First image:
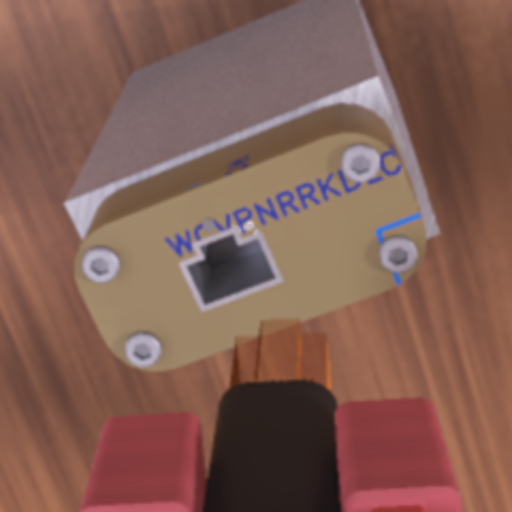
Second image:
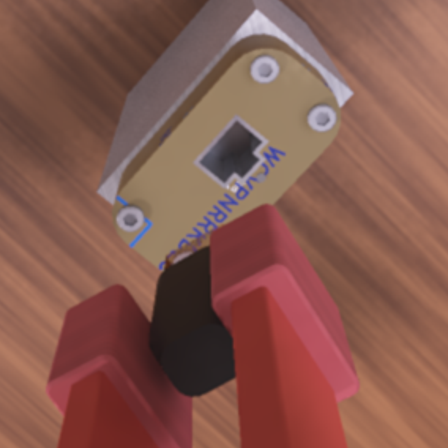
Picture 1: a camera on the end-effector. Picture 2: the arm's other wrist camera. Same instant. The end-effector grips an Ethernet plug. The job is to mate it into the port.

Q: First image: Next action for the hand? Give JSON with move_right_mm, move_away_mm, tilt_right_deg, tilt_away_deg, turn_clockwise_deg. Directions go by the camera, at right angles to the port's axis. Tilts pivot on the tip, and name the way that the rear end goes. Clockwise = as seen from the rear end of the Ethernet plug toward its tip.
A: {"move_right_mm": -8.2, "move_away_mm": 4.4, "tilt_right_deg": 1, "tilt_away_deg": -4, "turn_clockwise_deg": -18}
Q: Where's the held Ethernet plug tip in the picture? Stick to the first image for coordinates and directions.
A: (283,355)
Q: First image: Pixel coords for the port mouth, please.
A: (231,272)
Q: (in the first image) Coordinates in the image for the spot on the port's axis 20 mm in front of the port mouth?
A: (224,325)
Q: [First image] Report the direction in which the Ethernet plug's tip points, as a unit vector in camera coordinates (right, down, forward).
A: [0.08, -0.42, 0.90]
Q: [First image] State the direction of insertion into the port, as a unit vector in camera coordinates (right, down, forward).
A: [0.05, -0.36, 0.93]
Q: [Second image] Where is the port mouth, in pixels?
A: (230,152)
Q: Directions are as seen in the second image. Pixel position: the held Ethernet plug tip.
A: (203,254)
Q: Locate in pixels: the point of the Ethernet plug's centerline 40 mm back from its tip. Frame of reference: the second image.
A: (202,355)
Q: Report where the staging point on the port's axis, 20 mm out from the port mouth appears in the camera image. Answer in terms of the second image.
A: (233,183)
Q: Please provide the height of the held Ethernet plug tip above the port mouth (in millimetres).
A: 37 mm
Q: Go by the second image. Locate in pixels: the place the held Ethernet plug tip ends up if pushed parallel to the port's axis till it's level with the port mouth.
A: (203,184)
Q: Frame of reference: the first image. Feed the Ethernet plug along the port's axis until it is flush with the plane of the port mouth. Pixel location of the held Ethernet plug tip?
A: (284,249)
